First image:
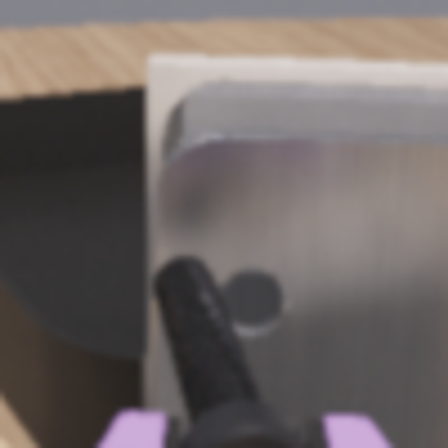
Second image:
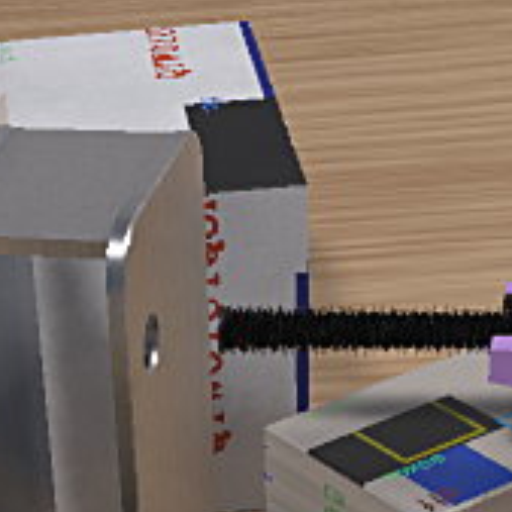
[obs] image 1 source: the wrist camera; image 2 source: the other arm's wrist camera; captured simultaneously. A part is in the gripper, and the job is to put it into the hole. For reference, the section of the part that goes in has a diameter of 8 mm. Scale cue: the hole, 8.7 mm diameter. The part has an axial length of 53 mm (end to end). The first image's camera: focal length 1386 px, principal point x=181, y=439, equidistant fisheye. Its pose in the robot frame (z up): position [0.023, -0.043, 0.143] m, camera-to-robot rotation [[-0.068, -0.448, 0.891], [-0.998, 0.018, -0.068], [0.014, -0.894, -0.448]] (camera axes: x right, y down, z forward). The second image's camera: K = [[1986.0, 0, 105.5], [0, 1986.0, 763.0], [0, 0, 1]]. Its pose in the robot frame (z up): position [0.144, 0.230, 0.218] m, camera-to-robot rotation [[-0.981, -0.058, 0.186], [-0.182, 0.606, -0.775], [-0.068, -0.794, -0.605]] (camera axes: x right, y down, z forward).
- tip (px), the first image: x=183, y=282
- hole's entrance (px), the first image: x=252, y=301
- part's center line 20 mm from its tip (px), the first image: x=203, y=345
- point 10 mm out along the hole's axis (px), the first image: x=254, y=328
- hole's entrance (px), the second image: x=151, y=342
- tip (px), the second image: x=219, y=329
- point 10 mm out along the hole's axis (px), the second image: x=210, y=346
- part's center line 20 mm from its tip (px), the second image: x=348, y=330
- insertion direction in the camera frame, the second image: [-0.96, -0.11, 0.25]
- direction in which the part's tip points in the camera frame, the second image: [-0.99, -0.04, 0.14]
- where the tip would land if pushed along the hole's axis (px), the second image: x=134, y=324
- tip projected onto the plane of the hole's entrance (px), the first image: x=184, y=247
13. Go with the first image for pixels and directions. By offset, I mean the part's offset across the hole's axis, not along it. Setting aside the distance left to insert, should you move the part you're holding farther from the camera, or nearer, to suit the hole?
Farther
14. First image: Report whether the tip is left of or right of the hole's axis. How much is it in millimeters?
9 mm left
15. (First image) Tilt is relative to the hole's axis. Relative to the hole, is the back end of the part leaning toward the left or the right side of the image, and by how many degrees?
Toward the right side, 8 degrees
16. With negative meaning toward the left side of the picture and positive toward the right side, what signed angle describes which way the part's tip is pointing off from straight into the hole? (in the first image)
-8°
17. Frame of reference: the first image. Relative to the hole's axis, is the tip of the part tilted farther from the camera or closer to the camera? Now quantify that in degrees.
1 deg closer
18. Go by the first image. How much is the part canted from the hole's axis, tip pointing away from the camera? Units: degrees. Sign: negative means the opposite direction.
-1
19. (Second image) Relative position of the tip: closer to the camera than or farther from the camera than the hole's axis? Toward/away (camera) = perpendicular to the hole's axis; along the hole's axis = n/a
closer
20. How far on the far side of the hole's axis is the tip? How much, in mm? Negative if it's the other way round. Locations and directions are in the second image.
-12
